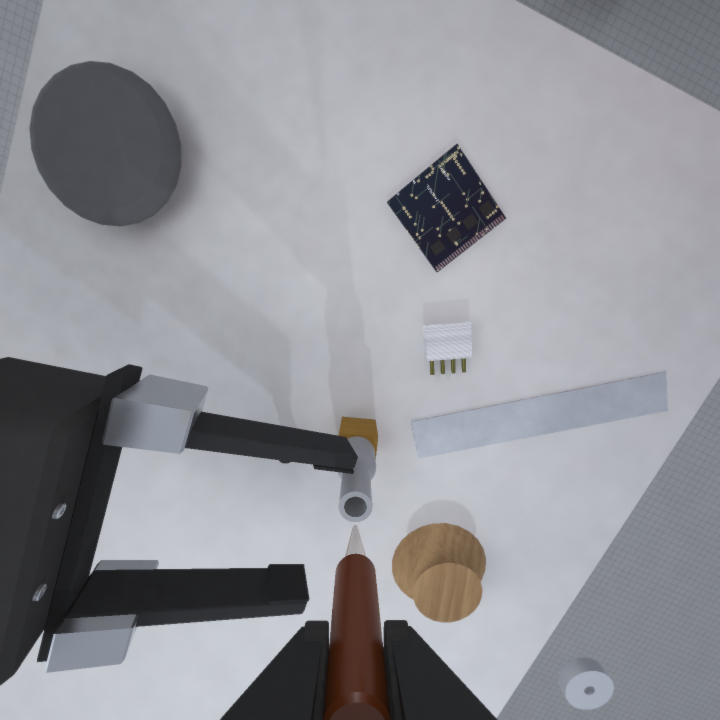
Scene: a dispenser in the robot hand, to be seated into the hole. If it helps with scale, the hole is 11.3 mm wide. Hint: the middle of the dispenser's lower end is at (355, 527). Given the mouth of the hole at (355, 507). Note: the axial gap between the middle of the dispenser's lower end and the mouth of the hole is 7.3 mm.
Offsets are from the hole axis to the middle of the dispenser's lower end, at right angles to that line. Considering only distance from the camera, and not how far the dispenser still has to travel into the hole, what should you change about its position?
Move it closer to the camera
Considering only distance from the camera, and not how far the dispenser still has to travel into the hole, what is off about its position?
It is too far from the camera
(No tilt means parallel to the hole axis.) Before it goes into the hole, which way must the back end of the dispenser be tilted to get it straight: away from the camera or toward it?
The back end must be tilted 9.0° away from the camera.
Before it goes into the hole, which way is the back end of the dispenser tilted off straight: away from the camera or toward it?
The back end is tilted 9.0° toward the camera.
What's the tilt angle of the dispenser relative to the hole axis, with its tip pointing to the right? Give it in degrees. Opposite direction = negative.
-1.1
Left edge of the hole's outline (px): (344, 506)
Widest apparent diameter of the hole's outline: 23 px
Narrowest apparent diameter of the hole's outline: 20 px
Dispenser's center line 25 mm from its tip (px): (355, 566)
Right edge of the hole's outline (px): (366, 507)
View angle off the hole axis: 36.7°
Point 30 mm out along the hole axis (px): (354, 559)
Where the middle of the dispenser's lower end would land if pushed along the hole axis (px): (355, 516)
